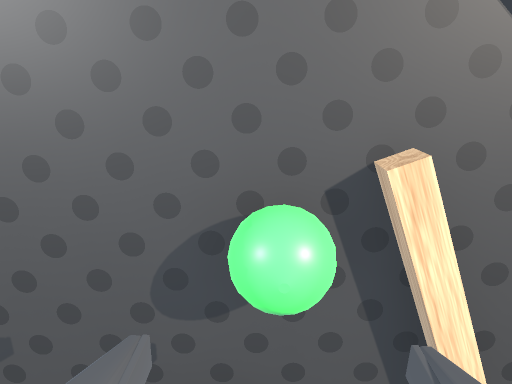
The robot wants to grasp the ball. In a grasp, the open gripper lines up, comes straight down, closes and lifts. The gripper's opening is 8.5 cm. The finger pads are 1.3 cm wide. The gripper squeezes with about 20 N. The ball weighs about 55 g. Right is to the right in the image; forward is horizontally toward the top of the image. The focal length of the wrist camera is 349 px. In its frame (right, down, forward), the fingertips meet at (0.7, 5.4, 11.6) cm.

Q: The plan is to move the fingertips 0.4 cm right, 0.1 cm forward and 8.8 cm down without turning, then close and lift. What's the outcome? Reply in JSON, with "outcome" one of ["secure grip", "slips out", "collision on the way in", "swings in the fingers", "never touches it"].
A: {"outcome": "secure grip"}

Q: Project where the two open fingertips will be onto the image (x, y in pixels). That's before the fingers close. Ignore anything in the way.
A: (206, 237) and (354, 241)

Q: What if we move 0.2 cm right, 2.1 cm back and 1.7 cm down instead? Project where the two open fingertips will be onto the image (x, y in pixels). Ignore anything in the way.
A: (175, 362) and (390, 371)

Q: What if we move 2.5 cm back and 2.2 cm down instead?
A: (173, 361) and (379, 369)

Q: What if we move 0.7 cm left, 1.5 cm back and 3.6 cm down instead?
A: (165, 317) and (356, 324)

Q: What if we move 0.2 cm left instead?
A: (145, 349) and (401, 359)

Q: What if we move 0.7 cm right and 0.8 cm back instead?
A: (173, 368) and (425, 378)

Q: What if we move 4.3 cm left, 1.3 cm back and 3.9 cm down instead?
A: (88, 308) and (274, 315)

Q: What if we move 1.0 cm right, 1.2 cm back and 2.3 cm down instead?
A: (195, 334) and (406, 342)
